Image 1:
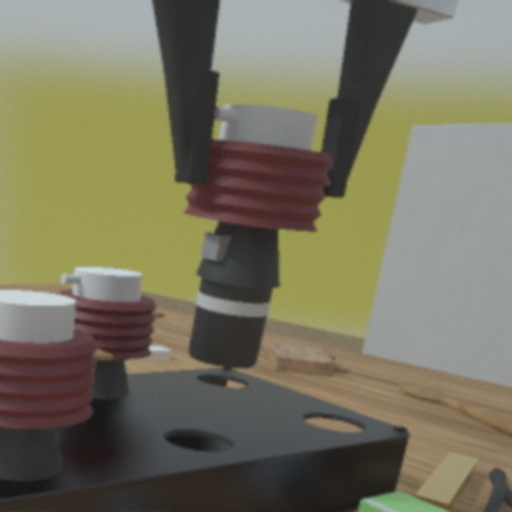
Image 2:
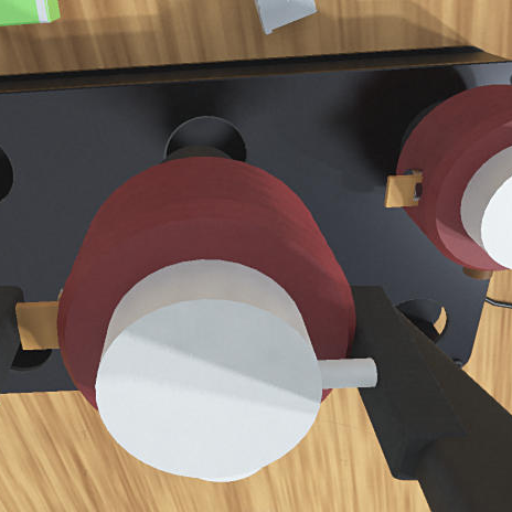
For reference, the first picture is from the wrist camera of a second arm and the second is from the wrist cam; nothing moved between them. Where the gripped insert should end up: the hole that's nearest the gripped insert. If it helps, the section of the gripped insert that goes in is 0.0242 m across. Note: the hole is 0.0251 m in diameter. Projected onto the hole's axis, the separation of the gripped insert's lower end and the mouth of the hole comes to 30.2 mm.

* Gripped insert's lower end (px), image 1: (221, 359)
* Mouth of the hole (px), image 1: (198, 439)
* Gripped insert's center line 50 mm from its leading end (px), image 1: (251, 208)
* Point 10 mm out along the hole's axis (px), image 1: (202, 413)
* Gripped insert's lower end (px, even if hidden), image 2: (197, 190)
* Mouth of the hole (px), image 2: (206, 158)
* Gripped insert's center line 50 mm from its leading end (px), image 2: (202, 285)
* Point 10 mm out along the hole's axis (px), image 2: (207, 169)
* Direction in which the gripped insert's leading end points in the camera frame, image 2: [0.01, -0.43, 0.90]
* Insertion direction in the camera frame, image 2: [0.00, -0.48, 0.88]
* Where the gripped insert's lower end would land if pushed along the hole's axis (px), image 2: (195, 152)
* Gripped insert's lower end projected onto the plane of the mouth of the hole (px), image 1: (209, 440)

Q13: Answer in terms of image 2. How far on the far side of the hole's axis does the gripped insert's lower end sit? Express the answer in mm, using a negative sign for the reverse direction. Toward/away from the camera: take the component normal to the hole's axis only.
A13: -2.3

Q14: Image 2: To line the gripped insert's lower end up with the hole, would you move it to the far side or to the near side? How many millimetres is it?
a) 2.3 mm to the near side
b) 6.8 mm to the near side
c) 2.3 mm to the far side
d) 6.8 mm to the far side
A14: c

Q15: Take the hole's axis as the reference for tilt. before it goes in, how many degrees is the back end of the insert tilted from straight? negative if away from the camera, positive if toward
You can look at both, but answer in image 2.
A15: +3°

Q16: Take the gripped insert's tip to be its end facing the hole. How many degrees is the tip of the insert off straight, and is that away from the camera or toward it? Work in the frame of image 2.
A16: 3°, away from the camera

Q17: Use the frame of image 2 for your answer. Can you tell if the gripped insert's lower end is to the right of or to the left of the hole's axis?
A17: Left

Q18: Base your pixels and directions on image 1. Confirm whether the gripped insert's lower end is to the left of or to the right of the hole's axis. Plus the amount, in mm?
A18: Right, 3.9 mm

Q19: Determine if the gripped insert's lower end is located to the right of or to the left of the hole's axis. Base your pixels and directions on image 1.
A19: Right
